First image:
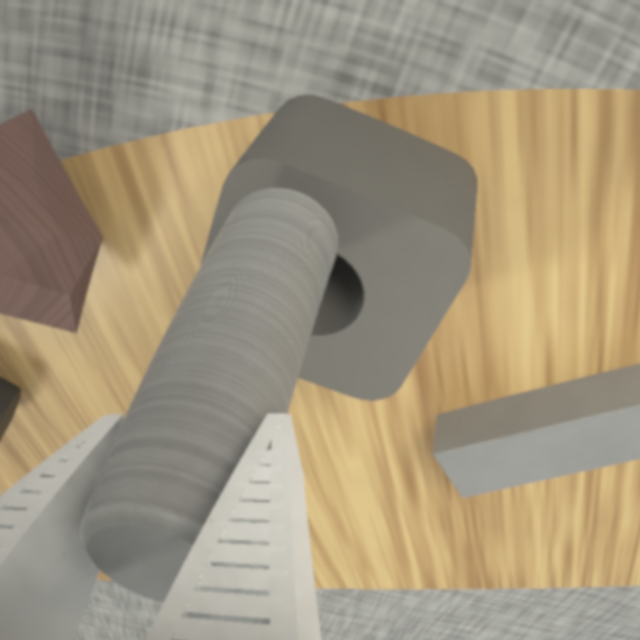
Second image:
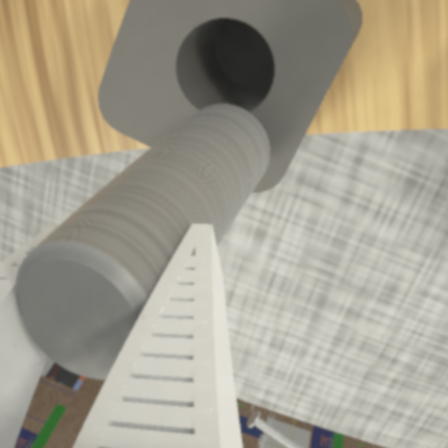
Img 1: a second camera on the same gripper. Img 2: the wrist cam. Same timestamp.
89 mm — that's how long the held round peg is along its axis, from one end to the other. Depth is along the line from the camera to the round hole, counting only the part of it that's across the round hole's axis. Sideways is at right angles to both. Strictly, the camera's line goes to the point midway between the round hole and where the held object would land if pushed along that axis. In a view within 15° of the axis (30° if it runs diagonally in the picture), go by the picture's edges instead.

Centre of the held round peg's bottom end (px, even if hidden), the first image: [283, 234]
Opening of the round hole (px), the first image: [308, 291]
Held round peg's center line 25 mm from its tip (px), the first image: [255, 297]
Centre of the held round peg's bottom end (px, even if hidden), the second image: [226, 147]
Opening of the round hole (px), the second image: [224, 68]
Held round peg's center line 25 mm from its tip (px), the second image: [198, 178]
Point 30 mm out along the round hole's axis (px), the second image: [189, 92]
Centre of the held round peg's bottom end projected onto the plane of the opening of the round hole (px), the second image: [232, 140]
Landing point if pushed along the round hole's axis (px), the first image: [290, 219]
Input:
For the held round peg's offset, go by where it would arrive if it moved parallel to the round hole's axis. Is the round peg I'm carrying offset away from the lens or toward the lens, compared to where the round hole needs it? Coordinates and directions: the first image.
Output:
It's offset toward the lens.
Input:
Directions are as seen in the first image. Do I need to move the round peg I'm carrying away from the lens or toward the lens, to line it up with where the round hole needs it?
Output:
I need to move it away from the lens.
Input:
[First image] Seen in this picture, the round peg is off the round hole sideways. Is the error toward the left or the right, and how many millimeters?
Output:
Toward the left, 12 mm
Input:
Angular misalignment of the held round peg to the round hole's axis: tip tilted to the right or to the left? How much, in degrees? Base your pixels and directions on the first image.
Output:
Left, 1.1°
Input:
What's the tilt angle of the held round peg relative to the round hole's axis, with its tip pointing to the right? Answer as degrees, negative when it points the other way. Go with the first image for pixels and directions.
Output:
-1.1
